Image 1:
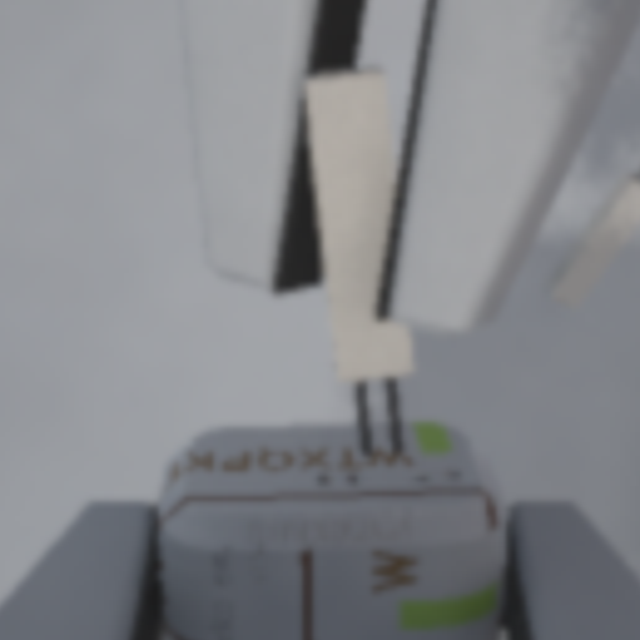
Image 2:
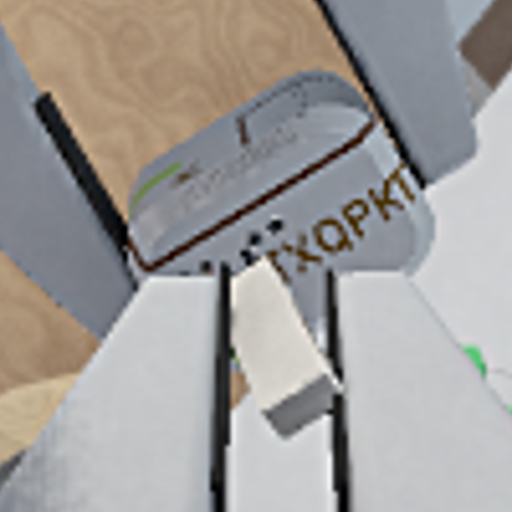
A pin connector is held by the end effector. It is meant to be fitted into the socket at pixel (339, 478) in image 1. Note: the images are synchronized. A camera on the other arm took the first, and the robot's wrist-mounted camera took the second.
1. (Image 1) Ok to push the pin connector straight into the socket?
No. Swing the pin connector's tail end 6 degrees right, pivoting on its tip. Move the pin connector 4 mm left. Then guide it straight in.

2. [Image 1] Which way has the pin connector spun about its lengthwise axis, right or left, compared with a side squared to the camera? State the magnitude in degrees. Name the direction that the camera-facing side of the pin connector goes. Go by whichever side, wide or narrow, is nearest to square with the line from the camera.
Hard to tell from this view: somewhere between 14 degrees left and 40 degrees right. A closer look or another angle would help.

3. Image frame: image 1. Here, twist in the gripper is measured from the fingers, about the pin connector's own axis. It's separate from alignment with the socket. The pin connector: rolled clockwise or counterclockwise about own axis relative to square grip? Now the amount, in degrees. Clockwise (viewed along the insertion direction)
Hard to tell from this view: somewhere between 5 degrees counterclockwise and 41 degrees counterclockwise. I'd look again from closer, or from another side.

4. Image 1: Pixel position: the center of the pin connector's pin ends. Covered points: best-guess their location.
[382, 453]

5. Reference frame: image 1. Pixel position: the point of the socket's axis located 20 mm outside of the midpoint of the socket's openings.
[338, 249]

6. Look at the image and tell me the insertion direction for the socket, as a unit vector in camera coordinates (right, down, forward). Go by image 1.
[0.01, 0.97, 0.22]

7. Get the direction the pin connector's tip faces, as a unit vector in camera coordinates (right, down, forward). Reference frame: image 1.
[0.10, 0.98, 0.19]

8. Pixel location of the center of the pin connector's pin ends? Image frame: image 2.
[235, 259]

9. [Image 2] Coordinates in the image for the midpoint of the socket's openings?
[265, 232]

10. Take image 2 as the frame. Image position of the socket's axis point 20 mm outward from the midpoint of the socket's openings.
[285, 317]

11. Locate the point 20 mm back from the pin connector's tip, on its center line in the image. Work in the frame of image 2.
[275, 343]

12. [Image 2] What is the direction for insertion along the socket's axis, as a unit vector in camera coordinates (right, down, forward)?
[-0.09, -0.15, 0.98]

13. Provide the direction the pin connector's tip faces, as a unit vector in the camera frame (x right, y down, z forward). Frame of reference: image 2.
[-0.19, -0.13, 0.97]

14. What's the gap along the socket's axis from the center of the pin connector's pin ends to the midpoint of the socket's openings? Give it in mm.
2 mm

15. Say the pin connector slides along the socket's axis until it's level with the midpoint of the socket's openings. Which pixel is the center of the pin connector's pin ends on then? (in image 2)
[233, 251]

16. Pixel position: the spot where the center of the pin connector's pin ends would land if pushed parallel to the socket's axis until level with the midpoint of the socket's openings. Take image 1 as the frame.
[382, 477]
